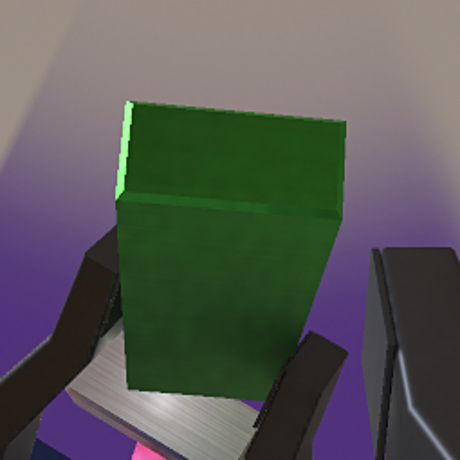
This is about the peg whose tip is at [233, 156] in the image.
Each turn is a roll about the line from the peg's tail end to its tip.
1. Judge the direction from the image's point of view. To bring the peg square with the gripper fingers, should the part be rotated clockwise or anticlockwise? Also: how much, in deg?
Clockwise, 27°

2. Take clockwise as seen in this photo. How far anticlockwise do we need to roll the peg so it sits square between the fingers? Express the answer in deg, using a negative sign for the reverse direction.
-27
